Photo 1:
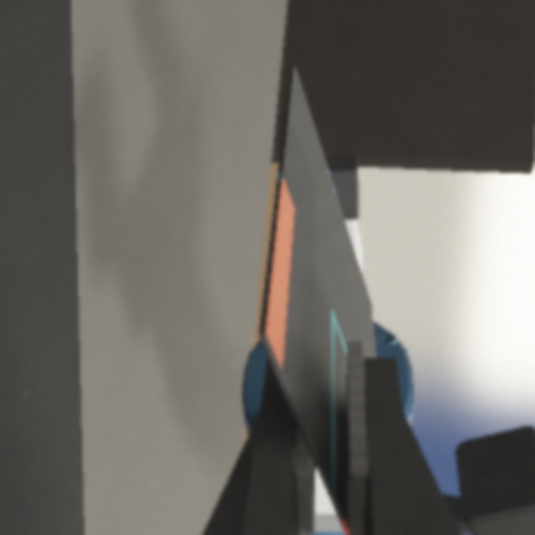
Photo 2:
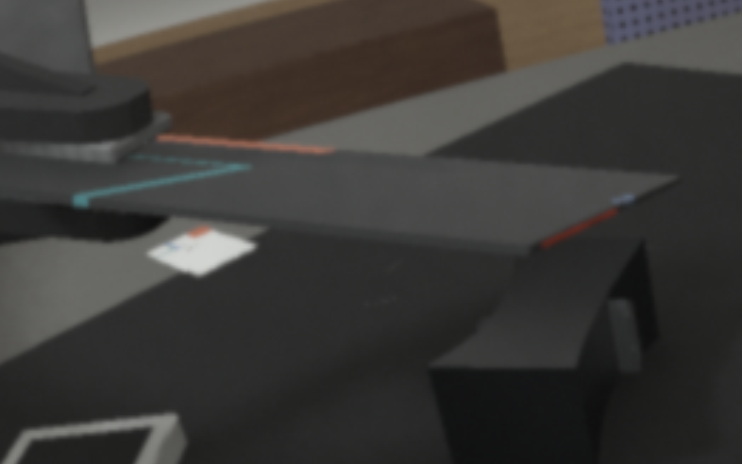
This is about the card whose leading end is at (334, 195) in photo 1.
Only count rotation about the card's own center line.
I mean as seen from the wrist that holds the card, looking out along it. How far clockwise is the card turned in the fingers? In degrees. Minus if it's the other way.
-17
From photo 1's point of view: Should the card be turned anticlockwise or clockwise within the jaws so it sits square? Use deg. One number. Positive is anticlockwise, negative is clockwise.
-17
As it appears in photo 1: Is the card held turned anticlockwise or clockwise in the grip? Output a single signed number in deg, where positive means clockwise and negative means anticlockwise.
-17
